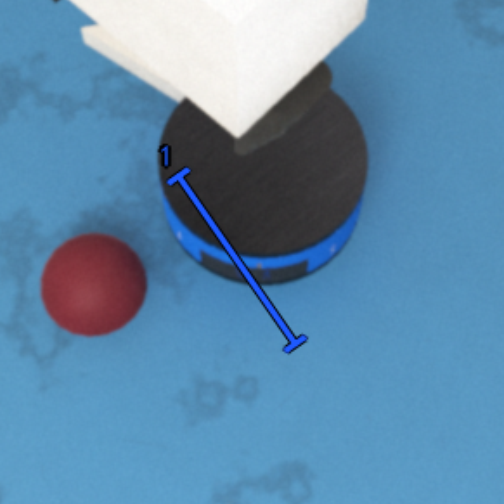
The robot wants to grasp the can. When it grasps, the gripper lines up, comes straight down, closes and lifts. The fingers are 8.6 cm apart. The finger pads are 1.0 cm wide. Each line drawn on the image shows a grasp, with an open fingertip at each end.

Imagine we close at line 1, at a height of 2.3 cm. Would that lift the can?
No.
